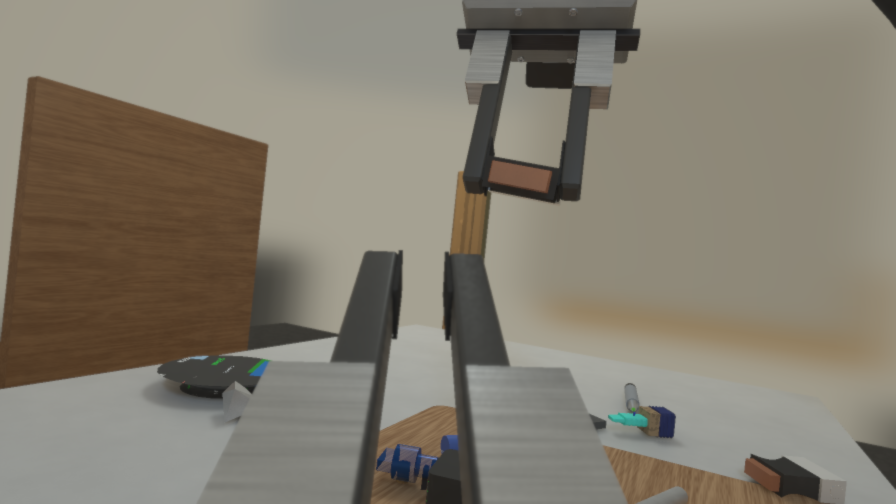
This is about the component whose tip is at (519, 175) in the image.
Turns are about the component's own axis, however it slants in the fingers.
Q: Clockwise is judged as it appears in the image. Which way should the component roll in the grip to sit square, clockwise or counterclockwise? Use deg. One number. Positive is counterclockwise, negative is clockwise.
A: 6.9
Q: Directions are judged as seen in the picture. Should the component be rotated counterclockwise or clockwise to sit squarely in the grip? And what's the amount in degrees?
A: Counterclockwise, 6.9°
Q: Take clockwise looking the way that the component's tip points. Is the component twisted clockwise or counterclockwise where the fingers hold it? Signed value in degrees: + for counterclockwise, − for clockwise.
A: 6.9
